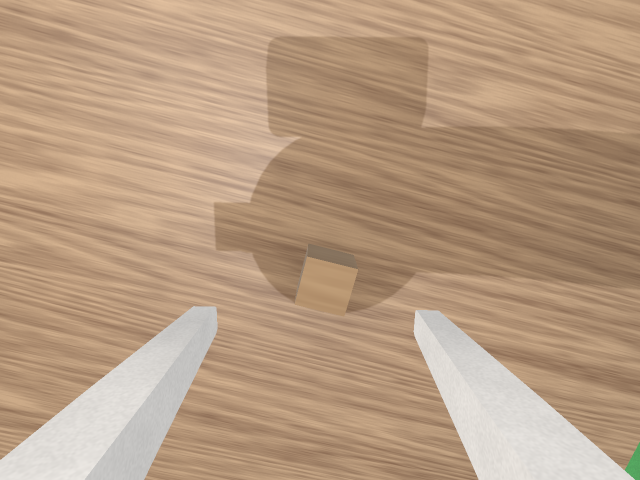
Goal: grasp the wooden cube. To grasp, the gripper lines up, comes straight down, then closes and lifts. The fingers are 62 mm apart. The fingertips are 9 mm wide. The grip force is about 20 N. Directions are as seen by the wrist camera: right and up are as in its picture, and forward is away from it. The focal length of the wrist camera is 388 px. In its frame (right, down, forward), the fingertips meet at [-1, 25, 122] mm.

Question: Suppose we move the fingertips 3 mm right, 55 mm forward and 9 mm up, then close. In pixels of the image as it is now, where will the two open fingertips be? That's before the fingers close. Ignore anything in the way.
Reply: [255, 273] and [391, 275]

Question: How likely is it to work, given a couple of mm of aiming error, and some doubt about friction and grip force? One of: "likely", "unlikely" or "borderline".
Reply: likely

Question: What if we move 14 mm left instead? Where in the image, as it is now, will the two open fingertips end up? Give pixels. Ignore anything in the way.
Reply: [172, 317] and [370, 321]

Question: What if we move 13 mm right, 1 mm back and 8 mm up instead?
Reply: [257, 291] and [457, 295]

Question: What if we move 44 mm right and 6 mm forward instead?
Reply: [356, 314] and [544, 317]

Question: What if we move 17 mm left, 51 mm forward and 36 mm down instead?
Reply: [209, 376] and [348, 378]

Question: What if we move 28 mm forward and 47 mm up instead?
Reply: [236, 181] and [396, 185]

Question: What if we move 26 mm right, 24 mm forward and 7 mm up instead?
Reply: [304, 285] and [469, 288]

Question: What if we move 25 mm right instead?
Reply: [296, 317] and [493, 321]
